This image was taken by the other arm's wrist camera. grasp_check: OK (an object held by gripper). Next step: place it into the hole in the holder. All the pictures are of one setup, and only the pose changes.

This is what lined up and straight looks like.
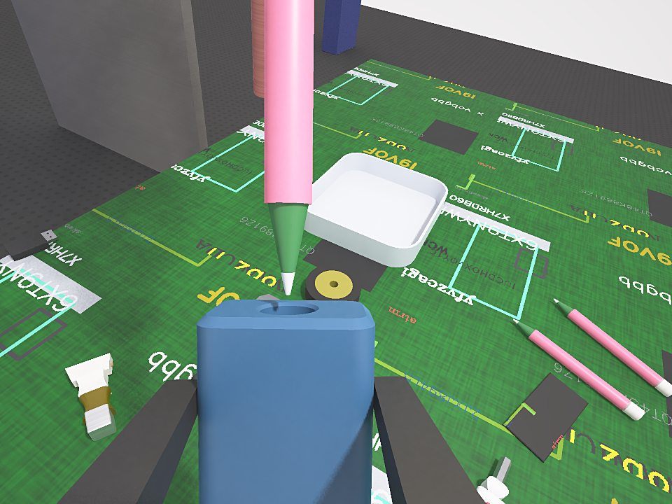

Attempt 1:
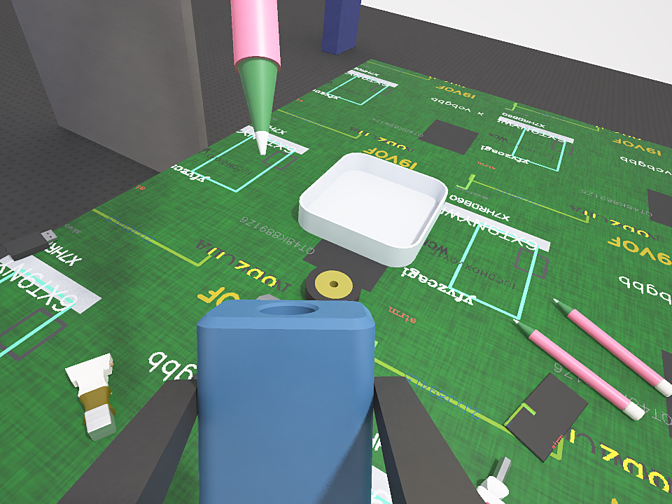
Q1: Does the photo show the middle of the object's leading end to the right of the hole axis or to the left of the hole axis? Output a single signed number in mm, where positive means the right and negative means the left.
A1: -5.4

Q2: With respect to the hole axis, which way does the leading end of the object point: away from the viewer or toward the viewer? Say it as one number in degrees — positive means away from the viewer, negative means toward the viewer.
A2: -6.4
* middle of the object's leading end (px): (262, 155)
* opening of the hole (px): (287, 308)
